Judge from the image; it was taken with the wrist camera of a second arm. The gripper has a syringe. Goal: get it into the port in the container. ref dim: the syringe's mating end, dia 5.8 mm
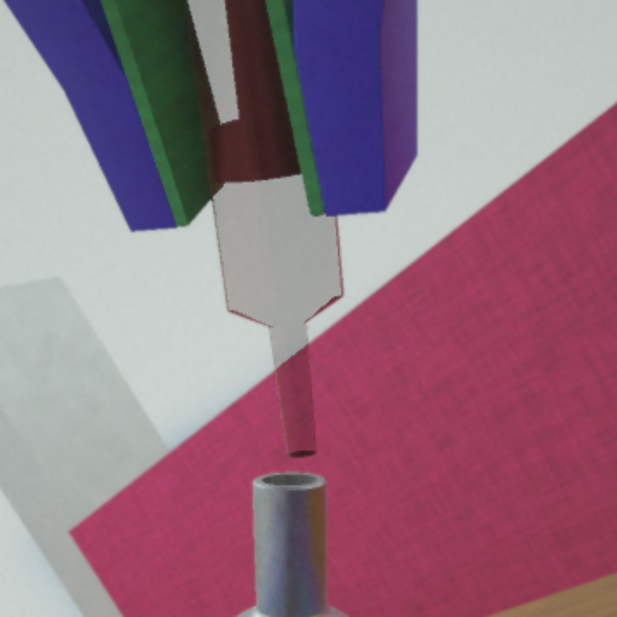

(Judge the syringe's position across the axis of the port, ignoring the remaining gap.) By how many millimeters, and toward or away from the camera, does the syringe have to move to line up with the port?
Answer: 5.0 mm toward the camera.
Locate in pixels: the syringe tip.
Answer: (302, 453)
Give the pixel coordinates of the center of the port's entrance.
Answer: (289, 479)
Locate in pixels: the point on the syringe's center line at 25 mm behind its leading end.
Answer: (283, 288)
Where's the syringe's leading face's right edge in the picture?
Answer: (316, 452)
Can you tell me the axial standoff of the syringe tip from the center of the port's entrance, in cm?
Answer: 0.30
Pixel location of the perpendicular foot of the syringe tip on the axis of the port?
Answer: (289, 460)
